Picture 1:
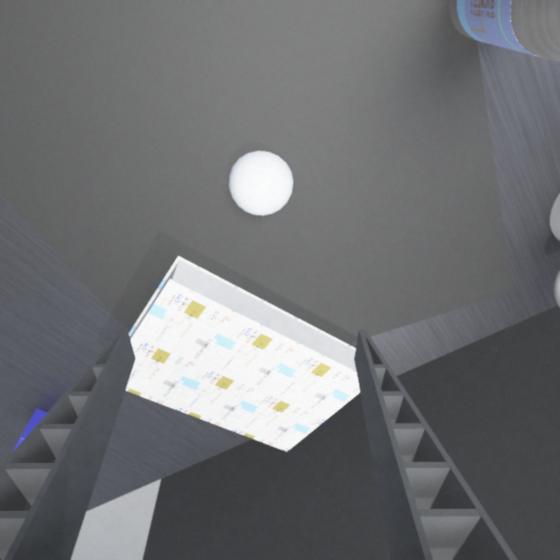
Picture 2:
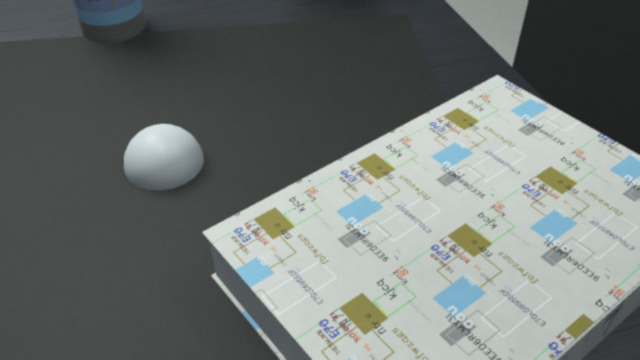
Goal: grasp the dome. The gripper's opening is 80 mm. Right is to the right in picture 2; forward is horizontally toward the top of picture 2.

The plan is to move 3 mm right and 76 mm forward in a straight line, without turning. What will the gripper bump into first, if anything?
Nothing
